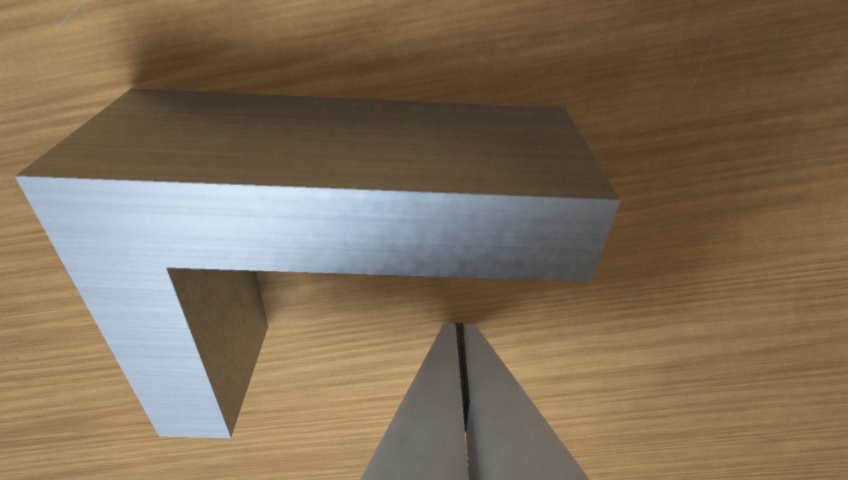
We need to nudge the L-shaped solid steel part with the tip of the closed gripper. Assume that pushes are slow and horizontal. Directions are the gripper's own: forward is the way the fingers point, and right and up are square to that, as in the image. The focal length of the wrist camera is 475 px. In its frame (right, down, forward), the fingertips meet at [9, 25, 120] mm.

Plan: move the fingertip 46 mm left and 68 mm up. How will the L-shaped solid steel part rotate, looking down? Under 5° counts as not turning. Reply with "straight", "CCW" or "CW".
CCW
